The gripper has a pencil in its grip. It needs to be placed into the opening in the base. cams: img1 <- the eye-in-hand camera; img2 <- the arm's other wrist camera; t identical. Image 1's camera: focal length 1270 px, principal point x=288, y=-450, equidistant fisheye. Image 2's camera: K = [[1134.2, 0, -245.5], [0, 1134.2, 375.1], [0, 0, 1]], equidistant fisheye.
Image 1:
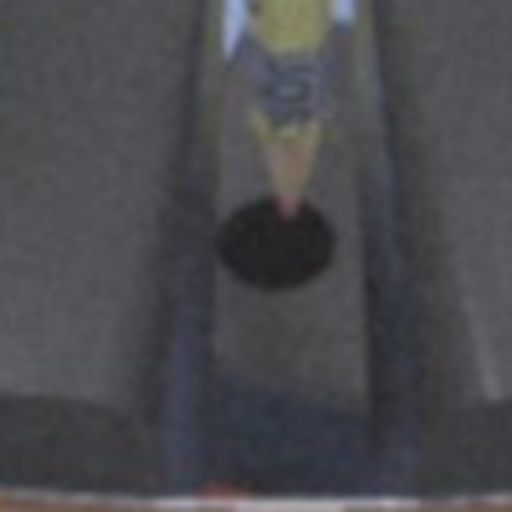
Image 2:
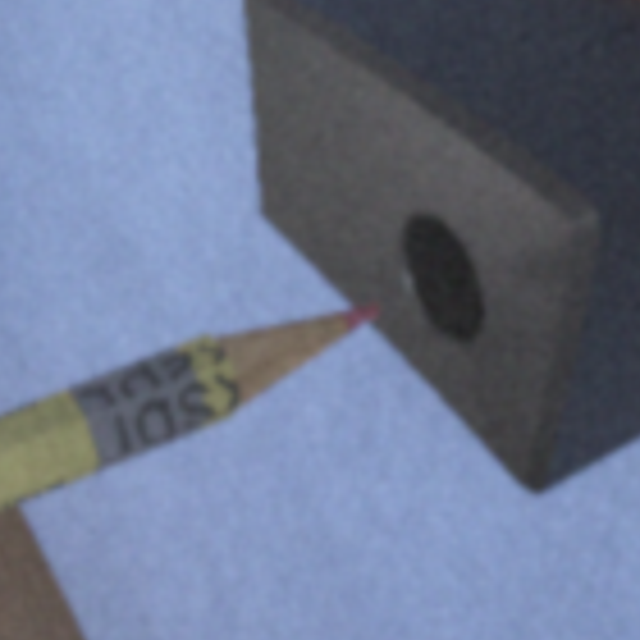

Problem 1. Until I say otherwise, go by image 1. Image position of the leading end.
x=289, y=214

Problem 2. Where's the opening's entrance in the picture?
x=276, y=240

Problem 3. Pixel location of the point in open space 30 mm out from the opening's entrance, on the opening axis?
x=274, y=106

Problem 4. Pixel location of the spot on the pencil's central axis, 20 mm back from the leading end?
x=289, y=120

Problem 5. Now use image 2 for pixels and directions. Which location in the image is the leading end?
x=378, y=308

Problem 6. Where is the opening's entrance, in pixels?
x=440, y=280

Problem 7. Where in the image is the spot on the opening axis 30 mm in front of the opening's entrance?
x=227, y=371

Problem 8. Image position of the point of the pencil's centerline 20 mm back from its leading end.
x=226, y=372

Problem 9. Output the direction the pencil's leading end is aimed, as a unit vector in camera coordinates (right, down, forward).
[0.93, -0.35, -0.05]

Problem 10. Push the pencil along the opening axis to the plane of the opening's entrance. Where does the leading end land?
x=455, y=274

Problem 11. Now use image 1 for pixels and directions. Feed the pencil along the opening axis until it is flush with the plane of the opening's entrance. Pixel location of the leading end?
x=289, y=260

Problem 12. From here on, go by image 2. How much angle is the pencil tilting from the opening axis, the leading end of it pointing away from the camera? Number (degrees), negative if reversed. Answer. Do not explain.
0.0

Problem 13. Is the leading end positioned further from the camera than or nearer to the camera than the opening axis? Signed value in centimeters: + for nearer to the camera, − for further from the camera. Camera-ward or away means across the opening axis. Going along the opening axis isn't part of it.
0.38

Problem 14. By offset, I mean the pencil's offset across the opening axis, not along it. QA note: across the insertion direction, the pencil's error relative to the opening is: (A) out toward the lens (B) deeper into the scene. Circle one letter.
A
